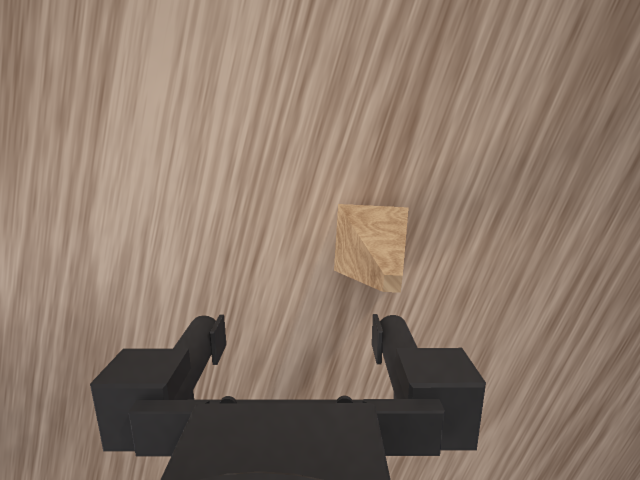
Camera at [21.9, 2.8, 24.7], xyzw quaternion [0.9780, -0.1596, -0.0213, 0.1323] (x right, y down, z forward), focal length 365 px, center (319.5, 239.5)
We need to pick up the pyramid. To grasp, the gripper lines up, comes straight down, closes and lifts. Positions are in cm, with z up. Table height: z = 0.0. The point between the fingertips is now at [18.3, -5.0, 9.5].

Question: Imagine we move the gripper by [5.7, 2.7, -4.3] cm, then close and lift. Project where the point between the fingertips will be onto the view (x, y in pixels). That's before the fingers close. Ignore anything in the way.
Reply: [385, 218]

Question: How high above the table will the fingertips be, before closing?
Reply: 5.2 cm

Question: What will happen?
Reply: The fingers miss it, and close on air.

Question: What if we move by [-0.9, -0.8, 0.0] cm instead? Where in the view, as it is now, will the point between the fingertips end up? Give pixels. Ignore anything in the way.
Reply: [285, 348]

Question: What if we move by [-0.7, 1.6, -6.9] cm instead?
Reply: [286, 256]

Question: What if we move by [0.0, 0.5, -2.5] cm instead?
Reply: [298, 297]

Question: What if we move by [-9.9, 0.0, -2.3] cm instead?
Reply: [129, 360]
